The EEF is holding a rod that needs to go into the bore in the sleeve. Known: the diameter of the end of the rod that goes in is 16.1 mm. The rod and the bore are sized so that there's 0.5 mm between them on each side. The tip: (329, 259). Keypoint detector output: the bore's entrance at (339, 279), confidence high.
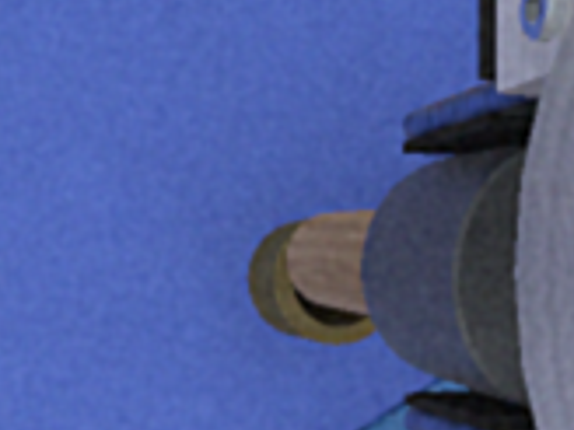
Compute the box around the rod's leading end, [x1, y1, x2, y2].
[292, 221, 364, 296]
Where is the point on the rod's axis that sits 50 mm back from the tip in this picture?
(452, 267)
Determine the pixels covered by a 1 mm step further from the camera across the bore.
5.4
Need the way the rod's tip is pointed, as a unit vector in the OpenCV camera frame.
[-0.41, -0.05, 0.91]
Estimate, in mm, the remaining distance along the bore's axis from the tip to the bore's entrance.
3.5 mm
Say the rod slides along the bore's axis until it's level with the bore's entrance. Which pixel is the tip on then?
(323, 259)
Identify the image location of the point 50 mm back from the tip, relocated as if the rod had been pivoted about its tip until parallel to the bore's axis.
(441, 252)
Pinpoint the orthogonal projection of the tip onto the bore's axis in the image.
(345, 279)
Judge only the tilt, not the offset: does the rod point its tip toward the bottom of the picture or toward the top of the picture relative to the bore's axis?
up
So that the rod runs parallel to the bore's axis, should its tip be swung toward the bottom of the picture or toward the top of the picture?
down
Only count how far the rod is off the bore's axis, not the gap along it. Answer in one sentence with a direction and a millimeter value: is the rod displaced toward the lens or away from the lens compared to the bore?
It is displaced 2.9 mm toward the lens.
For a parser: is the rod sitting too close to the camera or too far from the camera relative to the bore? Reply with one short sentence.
It is too close to the camera.
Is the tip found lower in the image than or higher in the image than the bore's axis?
higher
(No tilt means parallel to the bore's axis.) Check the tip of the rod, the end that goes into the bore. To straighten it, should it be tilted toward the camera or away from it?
Away from it
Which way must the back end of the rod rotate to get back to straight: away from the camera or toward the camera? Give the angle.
Toward the camera, 2°
